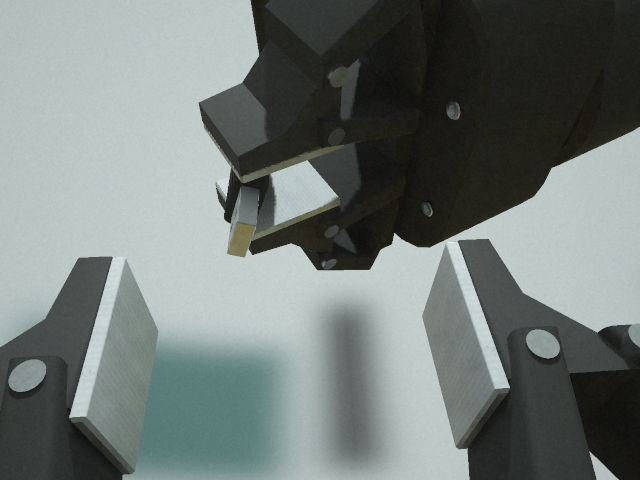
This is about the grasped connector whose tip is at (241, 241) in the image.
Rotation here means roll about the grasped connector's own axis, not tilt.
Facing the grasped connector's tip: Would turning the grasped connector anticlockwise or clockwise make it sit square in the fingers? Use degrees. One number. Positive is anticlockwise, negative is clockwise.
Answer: 18
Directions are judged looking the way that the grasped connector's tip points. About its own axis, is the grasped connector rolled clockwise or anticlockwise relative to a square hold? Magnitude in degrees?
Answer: anticlockwise, 18 deg
